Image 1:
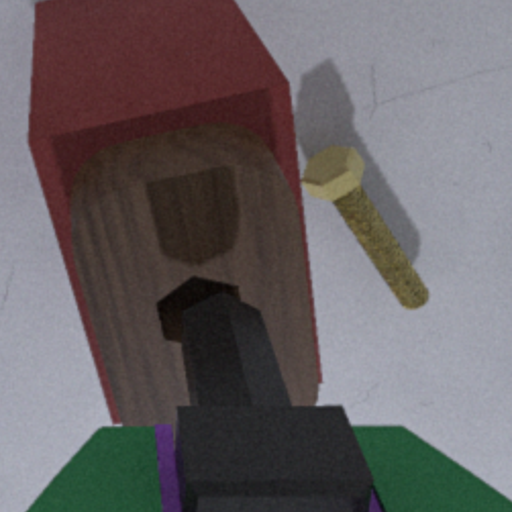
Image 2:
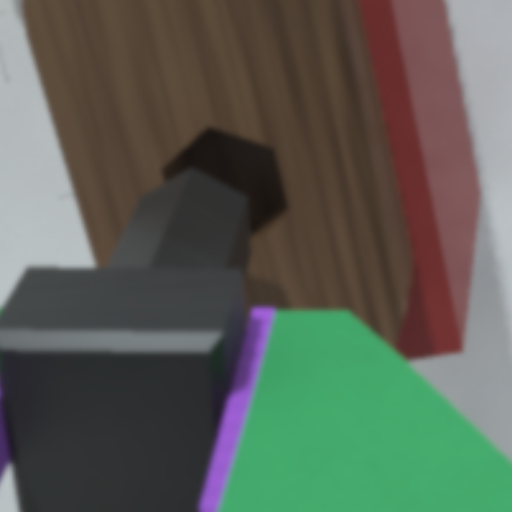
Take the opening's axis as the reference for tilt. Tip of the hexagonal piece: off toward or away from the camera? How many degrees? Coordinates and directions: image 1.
Away, 7°
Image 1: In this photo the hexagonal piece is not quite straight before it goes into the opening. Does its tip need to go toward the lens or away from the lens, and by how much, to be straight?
Toward the lens, 7°
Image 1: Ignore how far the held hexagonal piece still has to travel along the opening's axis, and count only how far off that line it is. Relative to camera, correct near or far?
Far
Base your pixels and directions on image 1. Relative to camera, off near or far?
Near
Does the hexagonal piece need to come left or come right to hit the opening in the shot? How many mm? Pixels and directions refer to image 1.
Left, 2 mm
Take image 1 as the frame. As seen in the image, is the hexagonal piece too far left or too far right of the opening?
Too far right
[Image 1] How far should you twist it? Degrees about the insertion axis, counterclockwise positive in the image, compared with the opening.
+12
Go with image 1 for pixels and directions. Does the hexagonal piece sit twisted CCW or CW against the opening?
It sits twisted 12° CW.
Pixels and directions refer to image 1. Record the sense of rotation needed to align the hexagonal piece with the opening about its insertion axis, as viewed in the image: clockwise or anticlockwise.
anticlockwise
